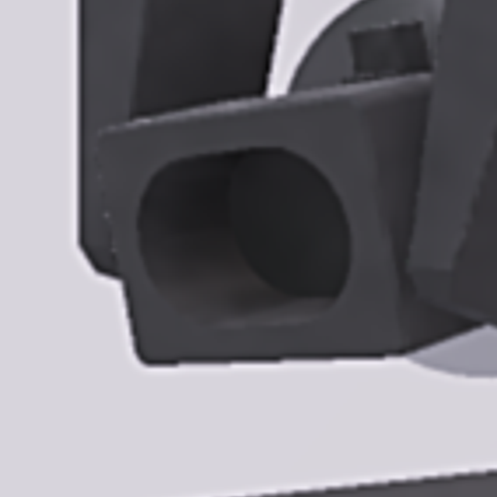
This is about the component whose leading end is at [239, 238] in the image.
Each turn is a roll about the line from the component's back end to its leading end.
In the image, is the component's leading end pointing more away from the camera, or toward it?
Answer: Toward

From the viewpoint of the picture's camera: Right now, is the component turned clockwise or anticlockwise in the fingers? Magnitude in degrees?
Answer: 7 degrees anticlockwise

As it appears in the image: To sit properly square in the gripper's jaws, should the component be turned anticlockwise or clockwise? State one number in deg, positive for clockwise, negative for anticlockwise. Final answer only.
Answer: 7
